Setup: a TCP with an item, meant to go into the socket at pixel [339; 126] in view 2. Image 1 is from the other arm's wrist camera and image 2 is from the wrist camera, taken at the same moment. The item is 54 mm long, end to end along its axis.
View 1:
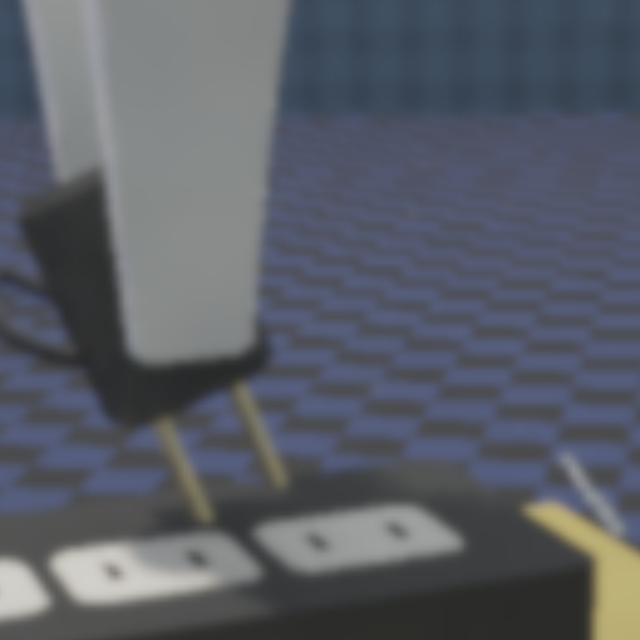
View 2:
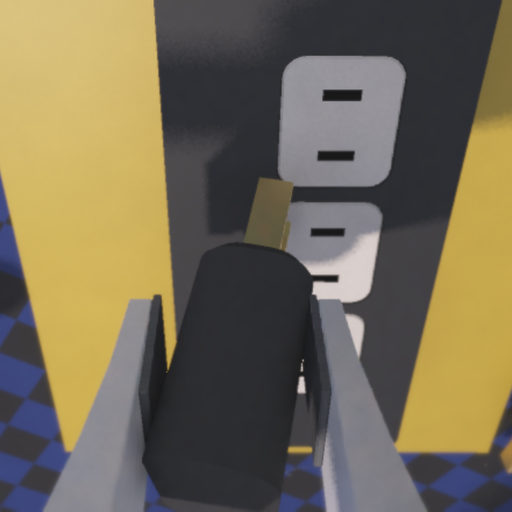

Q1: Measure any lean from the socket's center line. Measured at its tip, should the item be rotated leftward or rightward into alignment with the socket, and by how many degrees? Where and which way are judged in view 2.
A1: Leftward, 16°
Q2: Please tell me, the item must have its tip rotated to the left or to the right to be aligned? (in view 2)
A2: To the left.
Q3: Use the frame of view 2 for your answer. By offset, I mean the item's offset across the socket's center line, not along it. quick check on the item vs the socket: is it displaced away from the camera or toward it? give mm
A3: away from the camera, 12 mm
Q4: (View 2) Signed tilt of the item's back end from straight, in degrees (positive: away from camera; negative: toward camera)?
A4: +16°
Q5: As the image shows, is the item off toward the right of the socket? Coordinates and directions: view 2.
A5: No
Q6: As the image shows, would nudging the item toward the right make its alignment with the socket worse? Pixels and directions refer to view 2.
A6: No
